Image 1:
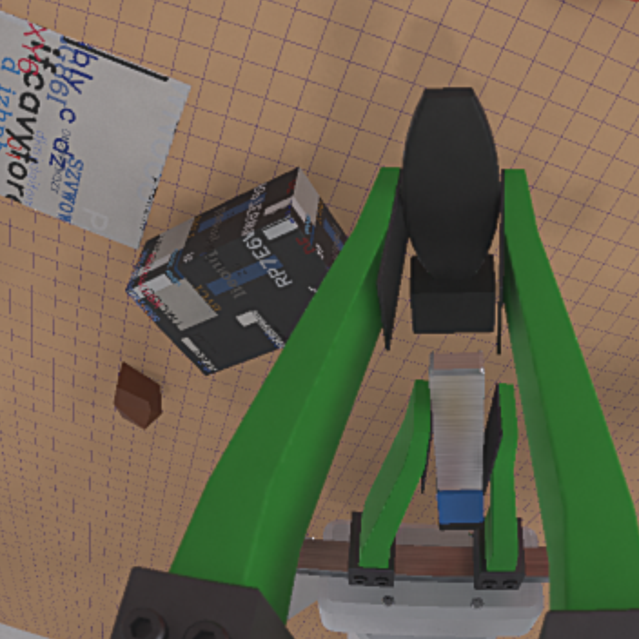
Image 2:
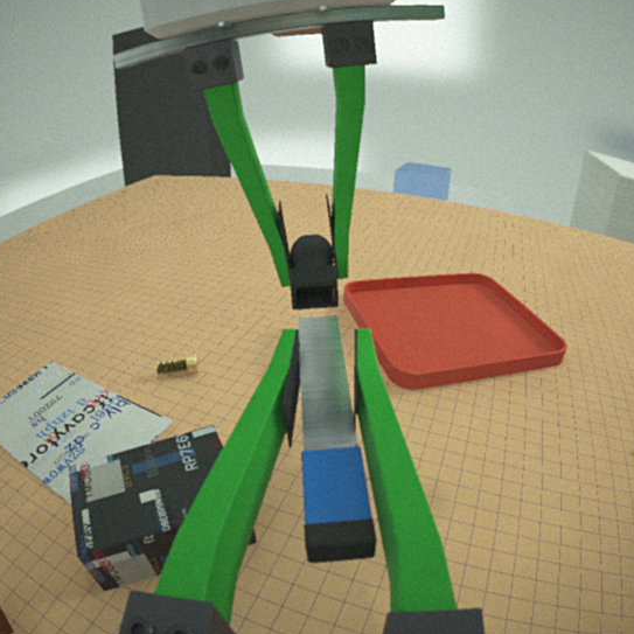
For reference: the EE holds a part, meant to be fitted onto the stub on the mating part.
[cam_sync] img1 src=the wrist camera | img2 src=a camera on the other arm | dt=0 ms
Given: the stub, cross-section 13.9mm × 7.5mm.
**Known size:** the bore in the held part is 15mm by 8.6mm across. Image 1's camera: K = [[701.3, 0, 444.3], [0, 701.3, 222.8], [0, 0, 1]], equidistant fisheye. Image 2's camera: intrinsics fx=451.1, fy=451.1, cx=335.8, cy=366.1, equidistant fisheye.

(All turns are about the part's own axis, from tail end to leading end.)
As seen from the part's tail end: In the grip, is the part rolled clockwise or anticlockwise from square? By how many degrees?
anticlockwise, 4.5 degrees

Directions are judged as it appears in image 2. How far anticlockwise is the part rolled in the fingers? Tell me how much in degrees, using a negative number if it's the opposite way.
-4.5

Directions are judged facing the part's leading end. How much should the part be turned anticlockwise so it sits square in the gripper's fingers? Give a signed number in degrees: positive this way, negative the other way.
4.5
